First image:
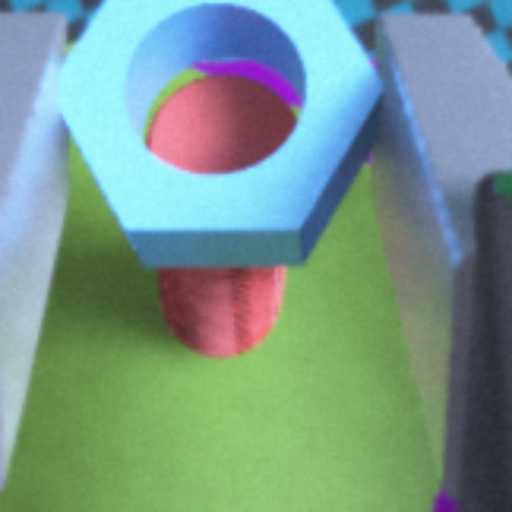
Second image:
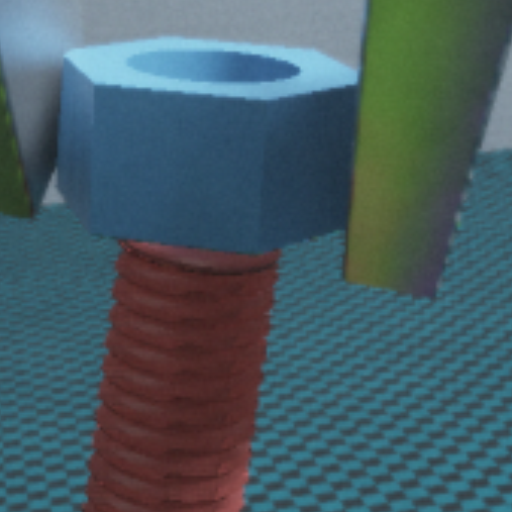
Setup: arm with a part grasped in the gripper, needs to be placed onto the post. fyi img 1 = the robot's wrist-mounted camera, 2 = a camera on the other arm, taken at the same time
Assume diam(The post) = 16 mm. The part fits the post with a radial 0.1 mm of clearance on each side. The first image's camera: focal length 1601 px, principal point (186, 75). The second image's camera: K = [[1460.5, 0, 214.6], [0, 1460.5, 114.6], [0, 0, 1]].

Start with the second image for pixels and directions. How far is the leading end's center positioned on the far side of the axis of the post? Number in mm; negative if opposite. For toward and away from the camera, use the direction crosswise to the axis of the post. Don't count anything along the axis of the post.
0.0

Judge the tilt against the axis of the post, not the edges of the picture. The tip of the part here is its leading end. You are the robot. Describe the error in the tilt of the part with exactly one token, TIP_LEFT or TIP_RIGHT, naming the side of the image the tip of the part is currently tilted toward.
TIP_RIGHT

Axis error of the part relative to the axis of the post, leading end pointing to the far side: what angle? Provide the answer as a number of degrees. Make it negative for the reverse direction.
0

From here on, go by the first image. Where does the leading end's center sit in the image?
(225, 136)

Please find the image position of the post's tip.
(225, 145)

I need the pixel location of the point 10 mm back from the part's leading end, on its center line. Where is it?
(217, 101)

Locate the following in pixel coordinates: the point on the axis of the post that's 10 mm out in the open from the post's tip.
(226, 109)

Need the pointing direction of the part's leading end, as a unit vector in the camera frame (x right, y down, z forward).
[0.09, 0.35, 0.93]

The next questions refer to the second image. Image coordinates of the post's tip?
(201, 236)

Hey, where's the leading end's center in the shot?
(205, 207)

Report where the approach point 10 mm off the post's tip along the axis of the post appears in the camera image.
(216, 133)

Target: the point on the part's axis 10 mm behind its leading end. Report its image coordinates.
(211, 103)

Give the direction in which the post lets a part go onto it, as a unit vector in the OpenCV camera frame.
[-0.14, 0.97, 0.21]

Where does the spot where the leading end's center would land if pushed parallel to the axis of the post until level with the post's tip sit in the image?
(201, 236)

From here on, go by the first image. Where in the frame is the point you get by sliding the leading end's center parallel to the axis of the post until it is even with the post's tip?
(225, 145)
